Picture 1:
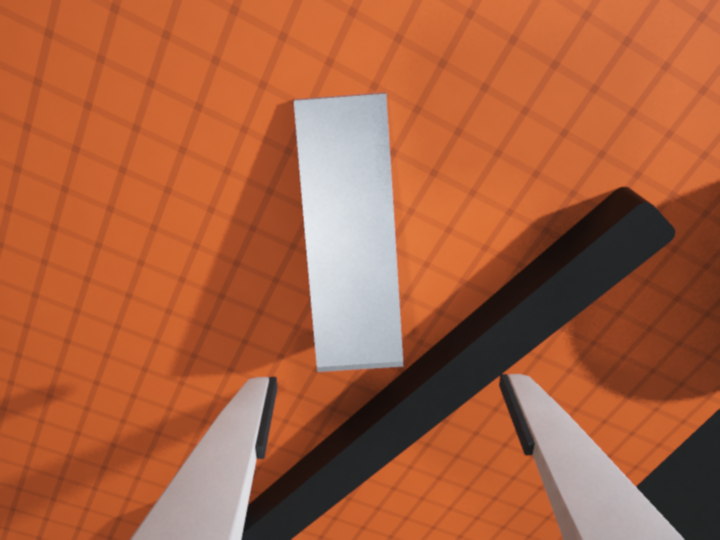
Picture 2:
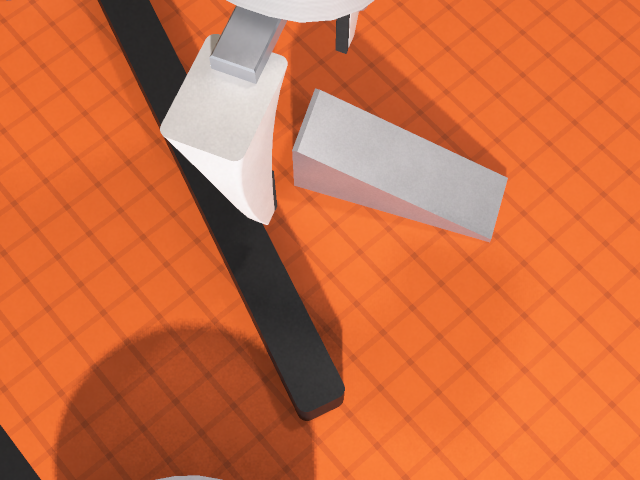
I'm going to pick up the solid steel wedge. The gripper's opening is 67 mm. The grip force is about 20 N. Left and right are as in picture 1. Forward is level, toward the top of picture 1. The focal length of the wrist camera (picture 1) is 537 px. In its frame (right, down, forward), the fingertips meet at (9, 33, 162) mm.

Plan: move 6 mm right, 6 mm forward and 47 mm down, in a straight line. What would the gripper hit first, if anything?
The hammer
